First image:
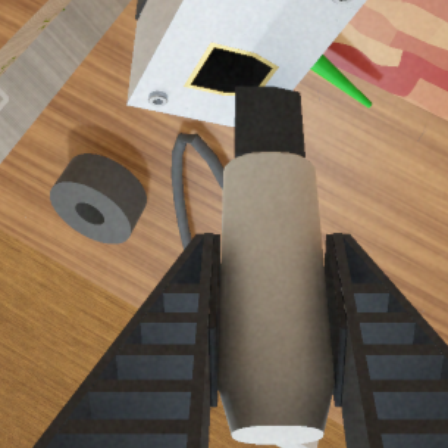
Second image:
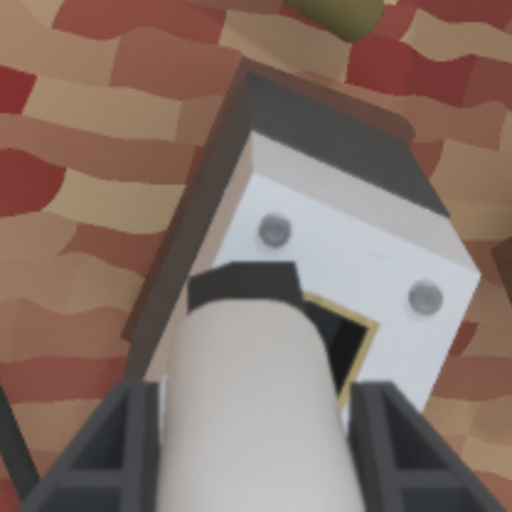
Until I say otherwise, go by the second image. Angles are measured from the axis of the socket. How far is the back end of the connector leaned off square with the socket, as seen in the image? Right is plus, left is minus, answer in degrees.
2°
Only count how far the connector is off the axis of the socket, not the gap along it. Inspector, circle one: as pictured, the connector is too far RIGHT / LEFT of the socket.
Left
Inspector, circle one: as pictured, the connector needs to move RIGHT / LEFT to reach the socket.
Right
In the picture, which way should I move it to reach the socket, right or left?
right
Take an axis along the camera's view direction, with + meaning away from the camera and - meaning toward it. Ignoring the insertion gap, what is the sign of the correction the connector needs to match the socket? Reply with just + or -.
+
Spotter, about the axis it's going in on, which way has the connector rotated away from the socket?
Counterclockwise
